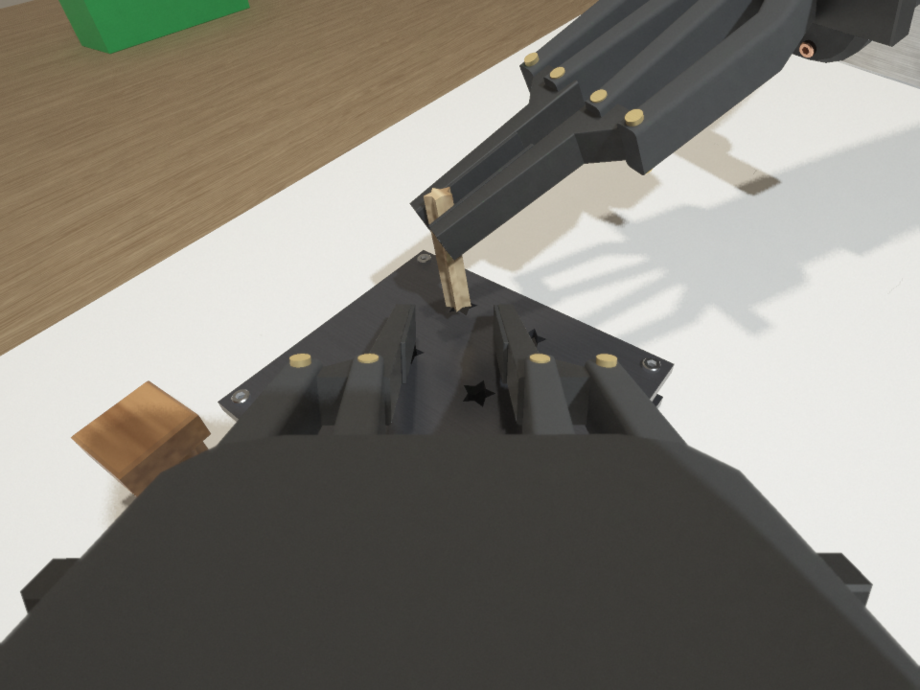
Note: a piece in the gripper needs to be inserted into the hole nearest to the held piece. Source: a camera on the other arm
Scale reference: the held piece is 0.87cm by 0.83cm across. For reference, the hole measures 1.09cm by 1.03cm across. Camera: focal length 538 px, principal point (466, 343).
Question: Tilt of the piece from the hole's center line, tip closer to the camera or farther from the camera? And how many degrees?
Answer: closer, 5°
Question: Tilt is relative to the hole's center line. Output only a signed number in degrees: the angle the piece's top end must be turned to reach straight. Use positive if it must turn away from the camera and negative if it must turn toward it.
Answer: -5
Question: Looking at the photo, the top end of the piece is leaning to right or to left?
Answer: left
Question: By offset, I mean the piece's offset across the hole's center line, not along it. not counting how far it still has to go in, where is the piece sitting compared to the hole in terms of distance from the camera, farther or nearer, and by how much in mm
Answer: nearer, 9.3 mm
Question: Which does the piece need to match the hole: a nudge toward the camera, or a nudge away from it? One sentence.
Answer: It needs a nudge away from the camera.
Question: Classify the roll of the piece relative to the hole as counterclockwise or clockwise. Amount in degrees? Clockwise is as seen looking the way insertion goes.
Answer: clockwise, 24°
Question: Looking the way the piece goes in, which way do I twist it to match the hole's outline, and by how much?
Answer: Counterclockwise, 24°
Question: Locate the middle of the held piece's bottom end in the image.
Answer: (459, 303)
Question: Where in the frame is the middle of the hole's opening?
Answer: (462, 305)
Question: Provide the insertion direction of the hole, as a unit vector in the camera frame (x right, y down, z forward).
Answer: [0.05, 0.70, 0.72]
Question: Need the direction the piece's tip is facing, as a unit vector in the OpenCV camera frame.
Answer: [0.14, 0.75, 0.65]
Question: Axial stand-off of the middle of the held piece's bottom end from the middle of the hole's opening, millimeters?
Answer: 9.2 mm
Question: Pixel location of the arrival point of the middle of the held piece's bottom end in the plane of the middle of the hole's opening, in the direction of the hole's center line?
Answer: (460, 323)
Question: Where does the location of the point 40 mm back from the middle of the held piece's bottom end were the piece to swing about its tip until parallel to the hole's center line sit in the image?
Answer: (451, 200)
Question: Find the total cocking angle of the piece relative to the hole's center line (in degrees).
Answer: 7°
